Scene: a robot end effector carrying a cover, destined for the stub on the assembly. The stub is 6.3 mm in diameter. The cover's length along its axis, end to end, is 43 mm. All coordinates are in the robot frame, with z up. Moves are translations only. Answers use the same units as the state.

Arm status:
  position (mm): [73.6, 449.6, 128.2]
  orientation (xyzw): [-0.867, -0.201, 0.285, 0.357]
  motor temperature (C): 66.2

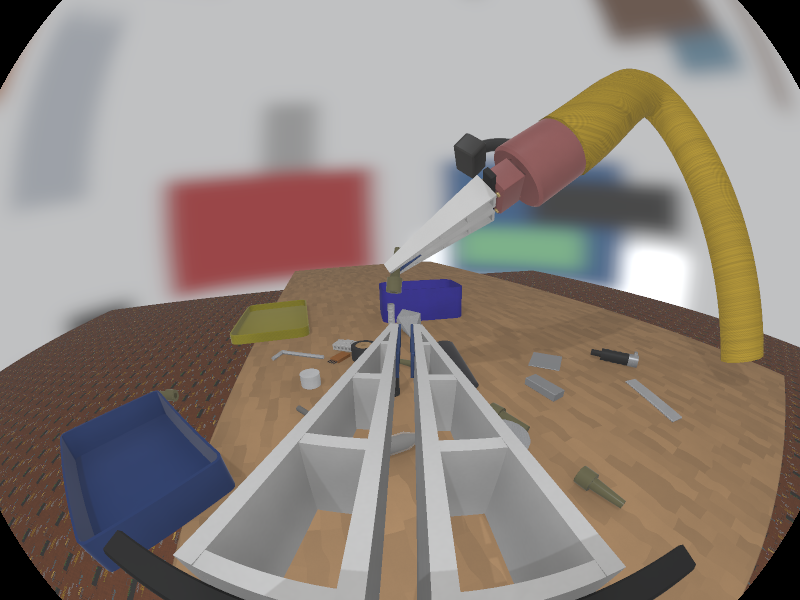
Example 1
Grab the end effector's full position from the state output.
[73.6, 449.6, 128.2]

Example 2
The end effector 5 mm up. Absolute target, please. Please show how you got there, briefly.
Now at [73.6, 449.6, 128.2]
Move by [0.0, 0.0, 5.0]
x: 73.6 + 0.0 = 73.6
y: 449.6 + 0.0 = 449.6
z: 128.2 + 5.0 = 133.2
Answer: [73.6, 449.6, 133.2]
